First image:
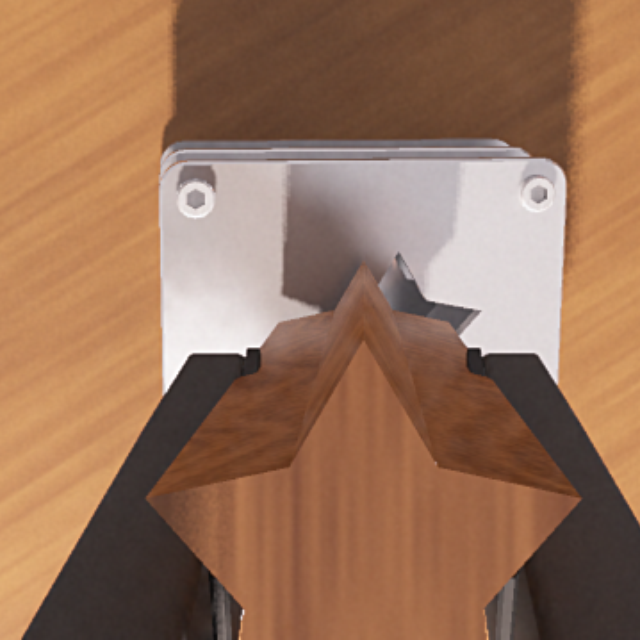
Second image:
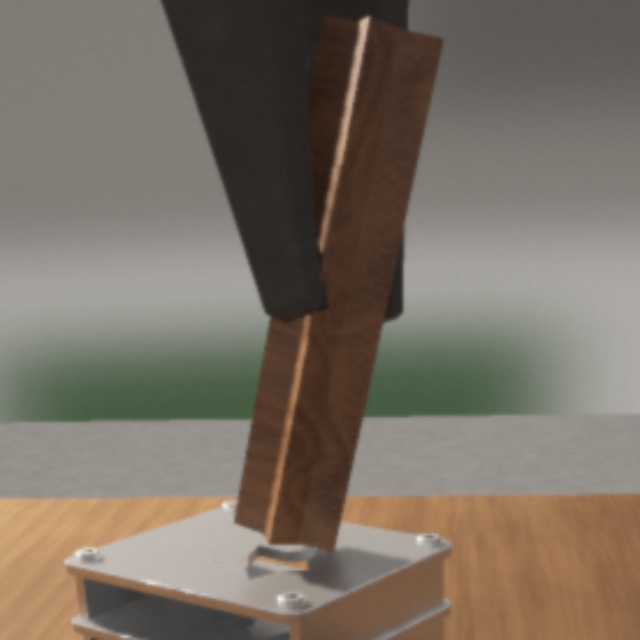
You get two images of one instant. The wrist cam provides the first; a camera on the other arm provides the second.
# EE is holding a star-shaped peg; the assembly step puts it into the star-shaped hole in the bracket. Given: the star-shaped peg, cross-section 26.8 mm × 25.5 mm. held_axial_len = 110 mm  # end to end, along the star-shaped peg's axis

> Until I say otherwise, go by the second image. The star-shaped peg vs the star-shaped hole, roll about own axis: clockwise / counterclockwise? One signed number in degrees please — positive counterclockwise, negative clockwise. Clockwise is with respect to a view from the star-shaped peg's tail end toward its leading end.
0
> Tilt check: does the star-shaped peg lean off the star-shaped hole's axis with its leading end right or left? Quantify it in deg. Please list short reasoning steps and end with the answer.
Leading end at [289, 535]
50 mm back along its center line: [330, 325]
If it were straight, that would be at [279, 321]
The difference has a component of 51.6 px right
At about 4.35 px/mm, that's 51.6 / 4.35 = 11.9 mm
Its tail end leans asin(11.9 / 50) = 14° that way, so its leading end points left
So: left, 14°
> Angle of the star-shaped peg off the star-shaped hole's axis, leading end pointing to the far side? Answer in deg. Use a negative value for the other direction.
-1
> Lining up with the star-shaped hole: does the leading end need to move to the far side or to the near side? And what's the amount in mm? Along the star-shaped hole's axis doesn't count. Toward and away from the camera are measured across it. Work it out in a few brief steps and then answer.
The second image: leading end at [289, 535], star-shaped hole at [273, 561]
The first image: leading end at [363, 349], star-shaped hole at [397, 340]
Let g be the gap along the axis, d the offset away from the second image's camera, and s the offset to the right in the second image
s ≈ 4.3 mm
In the second image it looks 6.2 mm out along the axis: 0.96 g + 0.29 d = 6.2
In the first image it looks -5.1 mm across the axis (right is positive): -1.0 d - 0.1 s = -5.1
Solving: g = 5.0 mm, d = 4.7 mm
So: near side, 4.7 mm
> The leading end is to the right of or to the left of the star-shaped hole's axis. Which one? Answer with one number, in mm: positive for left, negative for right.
-4.3
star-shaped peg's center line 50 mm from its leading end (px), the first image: [363, 403]
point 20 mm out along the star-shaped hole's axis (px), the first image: [424, 378]
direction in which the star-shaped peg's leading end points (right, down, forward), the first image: [0.00, 0.00, 1.00]
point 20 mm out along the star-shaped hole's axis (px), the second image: [268, 479]
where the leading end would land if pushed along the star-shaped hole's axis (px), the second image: [290, 554]
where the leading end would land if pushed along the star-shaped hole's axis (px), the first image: [358, 340]
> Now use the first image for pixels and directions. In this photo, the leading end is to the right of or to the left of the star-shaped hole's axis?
left
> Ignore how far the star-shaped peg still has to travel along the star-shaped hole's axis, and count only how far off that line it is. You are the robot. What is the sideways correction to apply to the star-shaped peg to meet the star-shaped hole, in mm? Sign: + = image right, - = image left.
+6.4 mm
